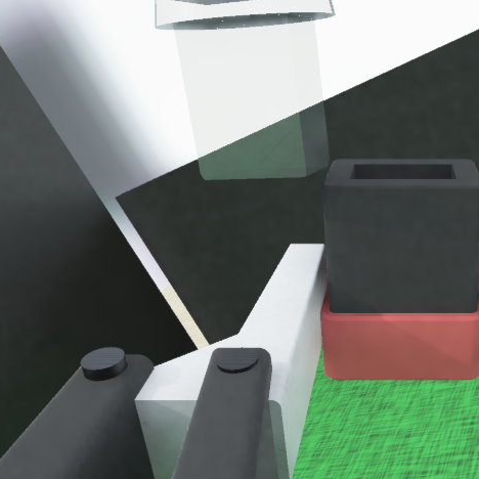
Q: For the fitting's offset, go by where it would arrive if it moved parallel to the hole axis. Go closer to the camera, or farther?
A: Farther.
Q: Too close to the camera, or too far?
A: Too close.
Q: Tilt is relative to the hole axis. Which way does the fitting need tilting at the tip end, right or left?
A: Left
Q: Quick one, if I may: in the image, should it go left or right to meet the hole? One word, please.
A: right
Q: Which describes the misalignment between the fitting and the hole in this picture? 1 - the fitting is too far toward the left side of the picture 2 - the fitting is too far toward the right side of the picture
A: 1
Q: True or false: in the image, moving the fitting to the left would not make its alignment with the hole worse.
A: False
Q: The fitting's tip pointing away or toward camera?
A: toward
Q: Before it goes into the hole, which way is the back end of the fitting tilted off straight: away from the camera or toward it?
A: The back end is tilted 6° away from the camera.
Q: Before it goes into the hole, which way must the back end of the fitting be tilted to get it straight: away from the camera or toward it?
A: The back end must be tilted 6° toward the camera.
